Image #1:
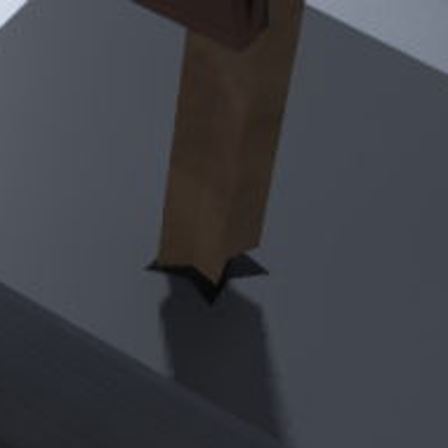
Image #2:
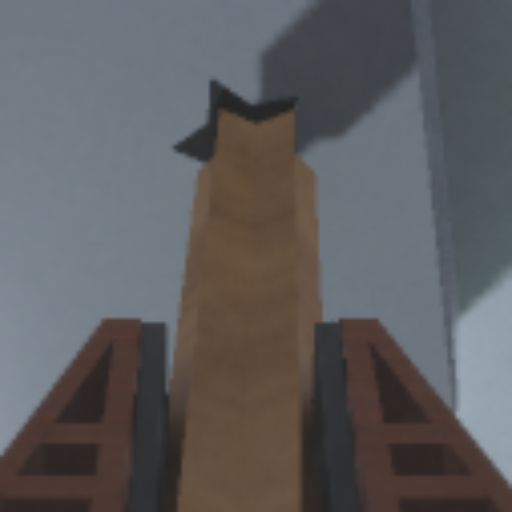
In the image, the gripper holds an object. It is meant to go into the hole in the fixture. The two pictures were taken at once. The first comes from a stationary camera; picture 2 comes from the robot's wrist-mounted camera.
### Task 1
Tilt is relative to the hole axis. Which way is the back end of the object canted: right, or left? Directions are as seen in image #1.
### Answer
It's canted left.
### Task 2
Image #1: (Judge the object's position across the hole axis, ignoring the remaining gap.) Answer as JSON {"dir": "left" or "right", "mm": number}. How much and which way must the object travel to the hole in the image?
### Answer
{"dir": "right", "mm": 0.7}
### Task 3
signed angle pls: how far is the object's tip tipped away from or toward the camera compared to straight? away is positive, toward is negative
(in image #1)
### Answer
+5°
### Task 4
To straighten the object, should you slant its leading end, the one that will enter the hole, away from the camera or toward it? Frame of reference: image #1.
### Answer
toward
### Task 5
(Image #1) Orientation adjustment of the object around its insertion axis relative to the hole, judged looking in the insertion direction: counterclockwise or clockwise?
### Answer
clockwise
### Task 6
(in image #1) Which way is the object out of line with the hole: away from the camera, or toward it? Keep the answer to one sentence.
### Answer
It is out of line toward the camera.
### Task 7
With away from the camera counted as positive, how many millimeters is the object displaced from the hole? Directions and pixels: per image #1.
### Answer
-1.7 mm
